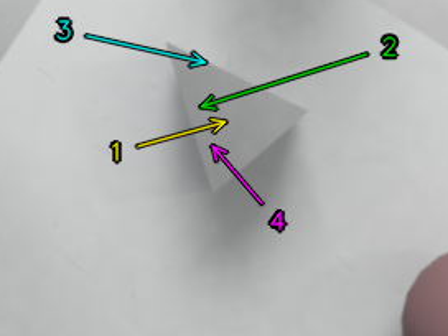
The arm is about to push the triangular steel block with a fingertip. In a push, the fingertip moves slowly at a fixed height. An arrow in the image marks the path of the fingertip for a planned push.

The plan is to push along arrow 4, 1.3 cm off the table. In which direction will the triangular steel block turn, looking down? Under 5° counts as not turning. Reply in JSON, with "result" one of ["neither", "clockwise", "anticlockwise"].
{"result": "clockwise"}
